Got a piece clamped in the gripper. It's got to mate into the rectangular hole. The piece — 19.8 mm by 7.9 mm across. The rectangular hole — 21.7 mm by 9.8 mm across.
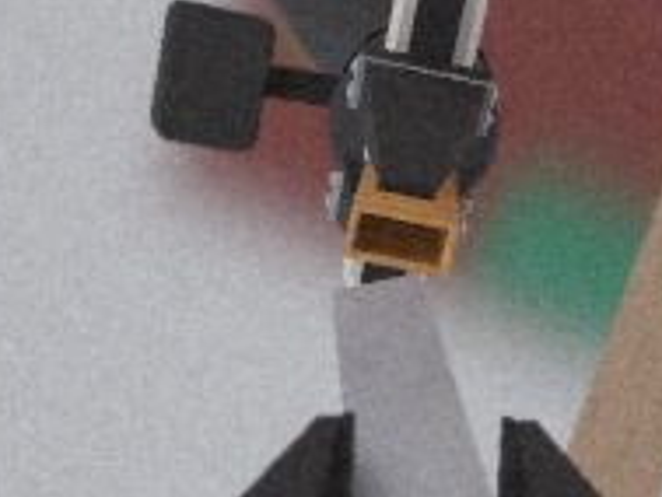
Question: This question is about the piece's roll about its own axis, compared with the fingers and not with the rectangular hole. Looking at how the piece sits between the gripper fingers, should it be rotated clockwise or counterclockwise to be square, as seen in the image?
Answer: Clockwise
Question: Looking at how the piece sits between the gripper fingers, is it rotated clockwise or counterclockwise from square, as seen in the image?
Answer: Counterclockwise
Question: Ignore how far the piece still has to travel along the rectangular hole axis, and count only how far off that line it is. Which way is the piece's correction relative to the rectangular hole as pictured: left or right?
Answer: Right
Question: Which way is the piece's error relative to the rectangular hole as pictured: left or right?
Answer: Left
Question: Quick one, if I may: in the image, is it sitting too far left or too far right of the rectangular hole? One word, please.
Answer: left
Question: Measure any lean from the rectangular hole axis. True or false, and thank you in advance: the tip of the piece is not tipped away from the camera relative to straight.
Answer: True
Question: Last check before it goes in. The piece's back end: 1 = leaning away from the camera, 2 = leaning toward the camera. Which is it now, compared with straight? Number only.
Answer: 1
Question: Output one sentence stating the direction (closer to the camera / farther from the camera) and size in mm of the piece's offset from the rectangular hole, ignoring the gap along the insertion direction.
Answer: The piece is 6.3 mm farther from the camera.
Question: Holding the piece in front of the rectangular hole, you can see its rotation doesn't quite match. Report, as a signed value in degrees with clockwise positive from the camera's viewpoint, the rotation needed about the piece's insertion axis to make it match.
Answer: +23 degrees
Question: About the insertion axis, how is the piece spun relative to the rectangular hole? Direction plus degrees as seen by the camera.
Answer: CCW 23°
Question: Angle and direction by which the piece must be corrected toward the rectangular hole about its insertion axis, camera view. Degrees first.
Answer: 23° clockwise
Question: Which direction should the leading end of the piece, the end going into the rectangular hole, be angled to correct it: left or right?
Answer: right
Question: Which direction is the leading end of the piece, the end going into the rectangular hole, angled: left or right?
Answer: left
